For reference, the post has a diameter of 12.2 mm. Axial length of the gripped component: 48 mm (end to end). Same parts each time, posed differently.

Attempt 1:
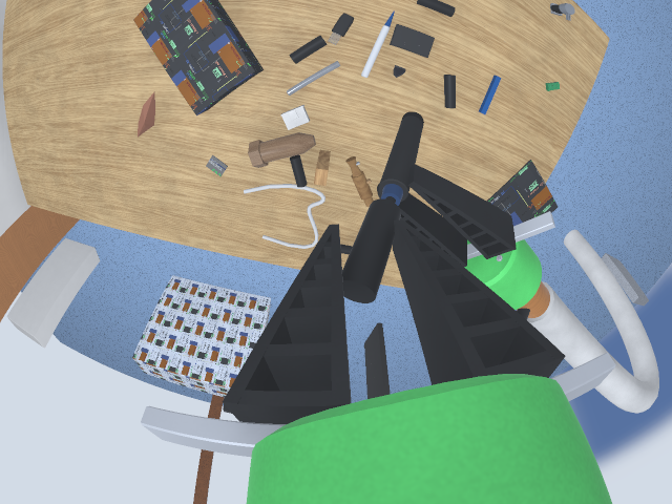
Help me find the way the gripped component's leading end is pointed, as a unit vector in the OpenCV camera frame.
[0.33, -0.75, 0.58]

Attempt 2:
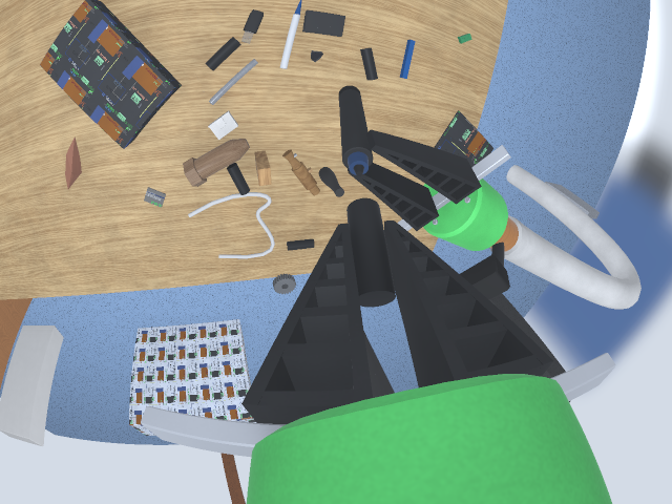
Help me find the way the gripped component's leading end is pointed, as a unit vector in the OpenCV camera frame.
[-0.07, -0.83, 0.55]

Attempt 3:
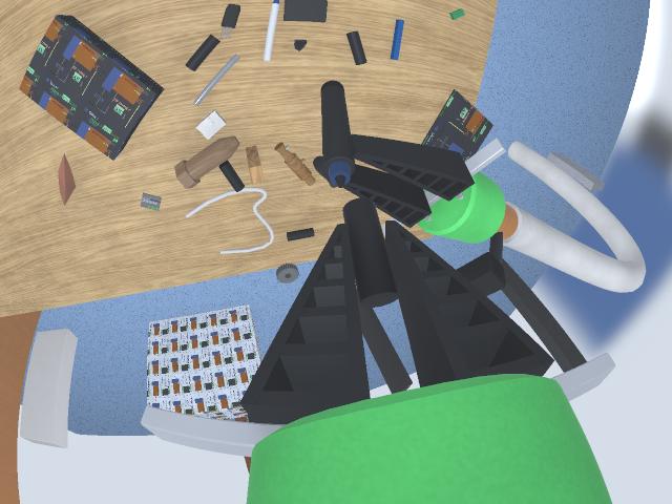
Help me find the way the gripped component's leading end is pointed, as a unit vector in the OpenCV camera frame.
[-0.15, -0.85, 0.51]

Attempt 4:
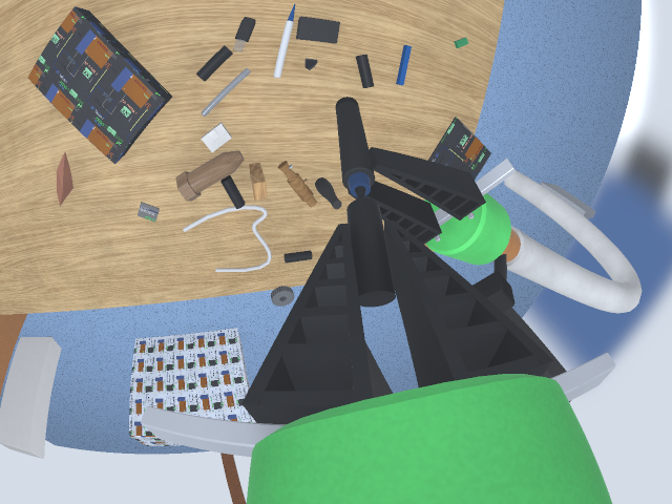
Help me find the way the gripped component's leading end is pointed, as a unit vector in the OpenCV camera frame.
[-0.07, -0.83, 0.55]

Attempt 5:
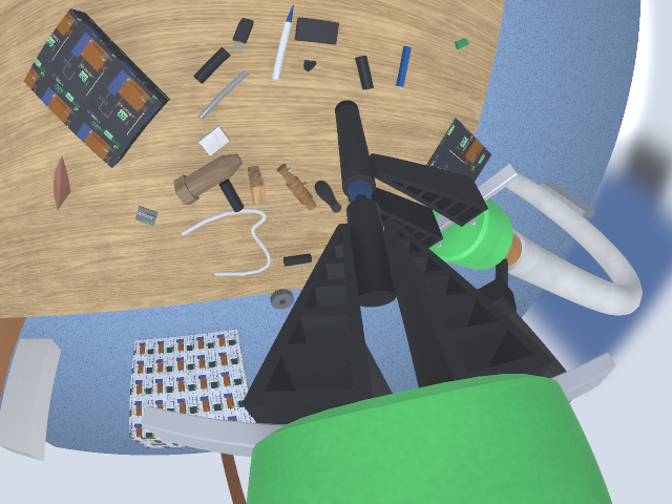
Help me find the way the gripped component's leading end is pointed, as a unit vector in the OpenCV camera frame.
[-0.08, -0.83, 0.55]

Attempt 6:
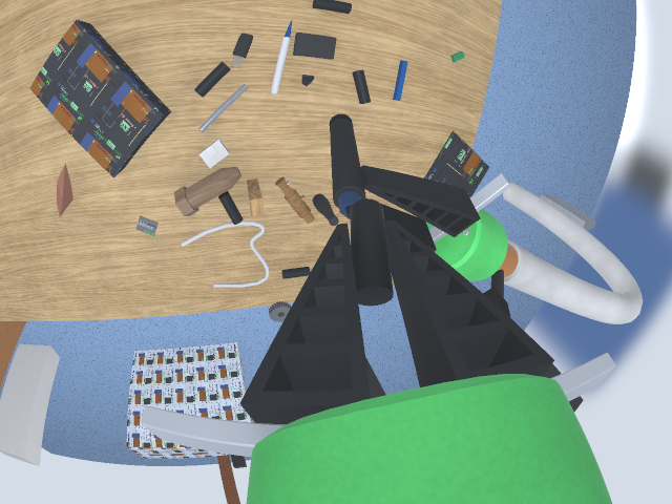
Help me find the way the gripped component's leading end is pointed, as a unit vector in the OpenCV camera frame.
[0.00, -0.79, 0.62]

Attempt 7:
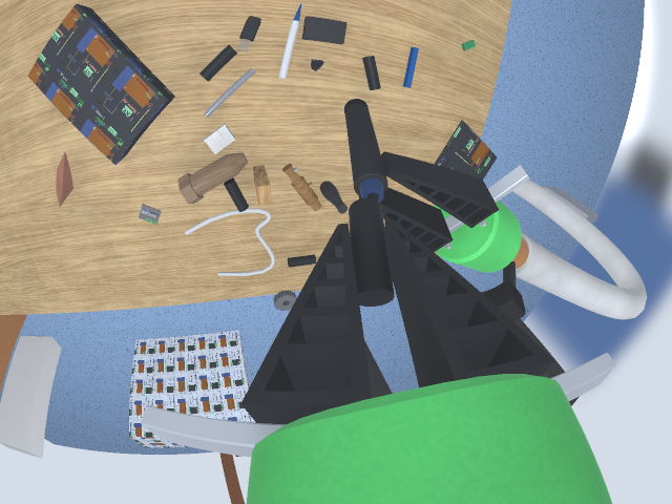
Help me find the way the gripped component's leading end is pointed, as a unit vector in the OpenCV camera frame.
[-0.03, -0.81, 0.58]

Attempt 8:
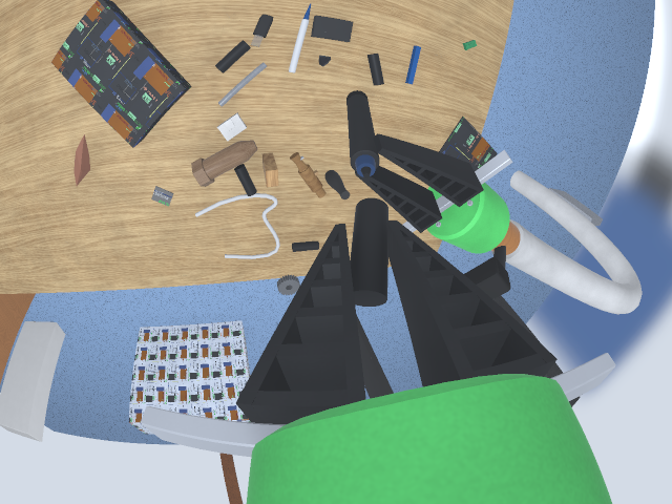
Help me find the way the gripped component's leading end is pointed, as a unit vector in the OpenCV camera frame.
[0.10, -0.83, 0.55]
